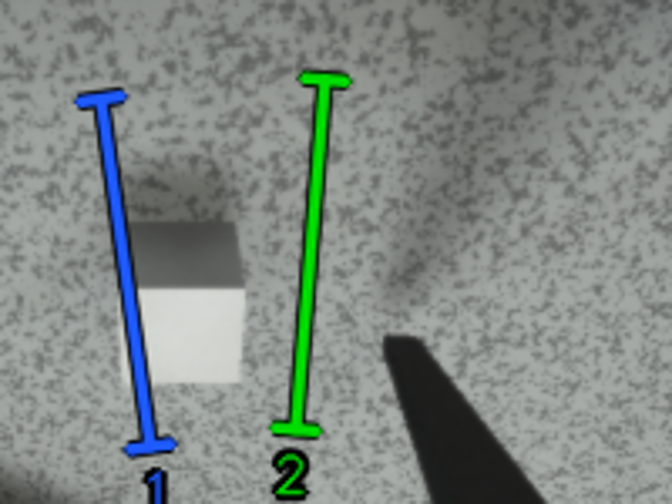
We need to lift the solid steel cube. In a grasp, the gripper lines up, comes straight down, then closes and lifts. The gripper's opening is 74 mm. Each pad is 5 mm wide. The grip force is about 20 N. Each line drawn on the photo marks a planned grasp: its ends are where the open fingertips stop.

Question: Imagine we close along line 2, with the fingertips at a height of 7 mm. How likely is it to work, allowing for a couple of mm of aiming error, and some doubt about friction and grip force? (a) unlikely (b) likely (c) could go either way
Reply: a
